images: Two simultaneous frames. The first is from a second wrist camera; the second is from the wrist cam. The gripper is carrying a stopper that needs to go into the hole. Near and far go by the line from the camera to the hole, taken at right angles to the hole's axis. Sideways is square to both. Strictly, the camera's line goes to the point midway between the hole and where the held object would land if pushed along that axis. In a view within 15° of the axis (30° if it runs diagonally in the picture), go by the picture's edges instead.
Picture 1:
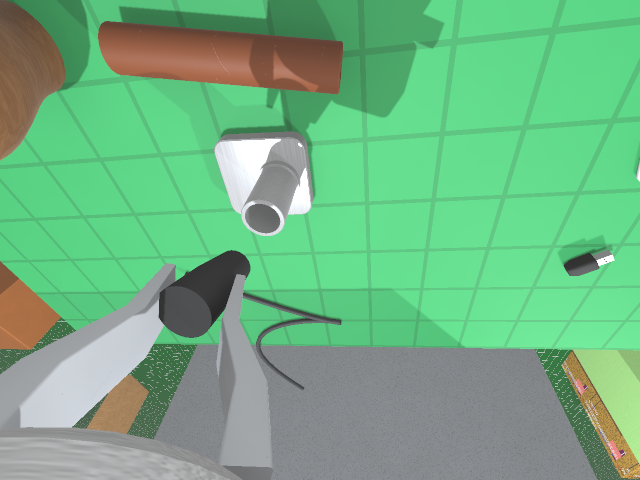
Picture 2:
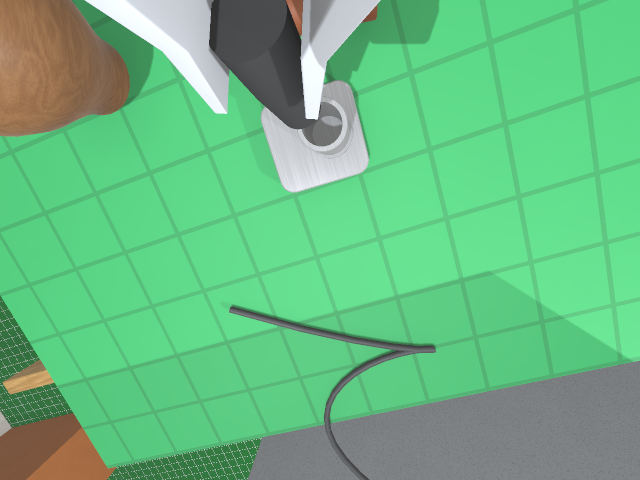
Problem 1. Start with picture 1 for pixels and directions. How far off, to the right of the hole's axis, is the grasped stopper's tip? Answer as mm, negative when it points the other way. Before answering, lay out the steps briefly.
Tip at (234, 265), hole at (262, 219)
Gap along the axis ≈ 44.0 mm
Pushed straight in, it lands at (256, 217)
Its miss has a component of 6.0 px to the left
Scale that way ≈ 1.64 px/mm
Offset = 6.0 / 1.64 = 3.7 mm
Final answer: -3.7
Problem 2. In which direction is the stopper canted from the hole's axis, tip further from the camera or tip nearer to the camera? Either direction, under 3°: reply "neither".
further
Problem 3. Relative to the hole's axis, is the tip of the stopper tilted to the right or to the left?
right
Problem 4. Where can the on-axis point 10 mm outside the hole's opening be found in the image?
(258, 228)
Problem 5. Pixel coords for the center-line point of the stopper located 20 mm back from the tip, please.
(215, 283)
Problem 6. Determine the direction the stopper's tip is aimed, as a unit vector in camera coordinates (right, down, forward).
[0.15, -0.36, 0.92]
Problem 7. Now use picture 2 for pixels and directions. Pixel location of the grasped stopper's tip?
(300, 108)
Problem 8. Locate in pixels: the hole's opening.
(321, 124)
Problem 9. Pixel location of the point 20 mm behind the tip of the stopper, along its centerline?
(281, 77)
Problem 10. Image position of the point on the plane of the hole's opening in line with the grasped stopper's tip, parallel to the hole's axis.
(314, 123)
